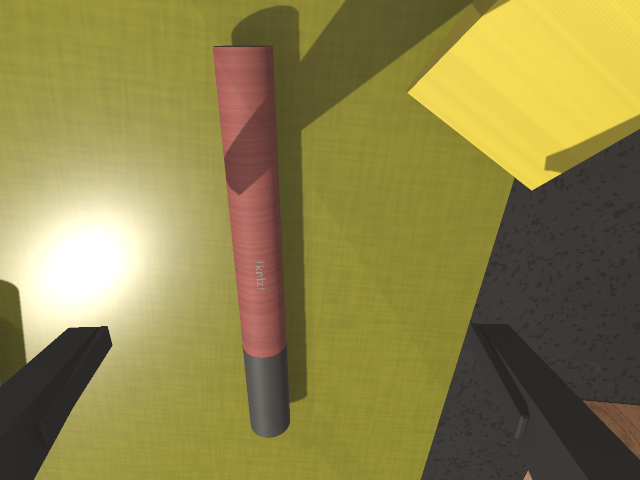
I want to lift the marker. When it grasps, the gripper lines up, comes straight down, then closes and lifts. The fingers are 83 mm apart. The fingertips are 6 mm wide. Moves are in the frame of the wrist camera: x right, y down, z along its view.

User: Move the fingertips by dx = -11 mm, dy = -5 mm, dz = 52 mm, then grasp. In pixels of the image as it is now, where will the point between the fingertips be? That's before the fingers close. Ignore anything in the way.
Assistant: [270, 286]

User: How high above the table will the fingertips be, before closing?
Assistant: 5 mm

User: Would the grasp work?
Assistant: Yes.
